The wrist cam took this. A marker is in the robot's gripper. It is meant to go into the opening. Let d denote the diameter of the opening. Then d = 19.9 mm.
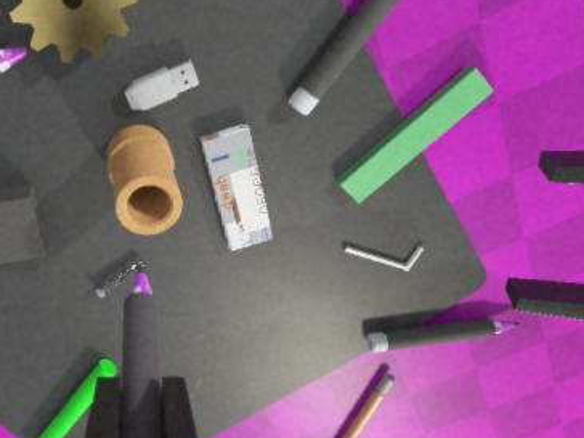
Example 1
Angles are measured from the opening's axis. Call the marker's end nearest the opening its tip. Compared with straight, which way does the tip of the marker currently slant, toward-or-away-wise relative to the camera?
Toward the camera
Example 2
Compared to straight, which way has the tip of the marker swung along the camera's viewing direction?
Toward the camera
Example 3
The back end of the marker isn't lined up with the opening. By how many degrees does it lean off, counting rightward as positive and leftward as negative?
-6°
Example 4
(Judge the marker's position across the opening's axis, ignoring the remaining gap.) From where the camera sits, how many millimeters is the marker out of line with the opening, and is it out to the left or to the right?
8 mm, to the left
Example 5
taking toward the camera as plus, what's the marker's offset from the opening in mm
-1 mm
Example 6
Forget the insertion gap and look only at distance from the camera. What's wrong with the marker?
Too far from the camera.
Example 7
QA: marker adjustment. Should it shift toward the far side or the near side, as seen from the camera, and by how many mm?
Near side, 1 mm
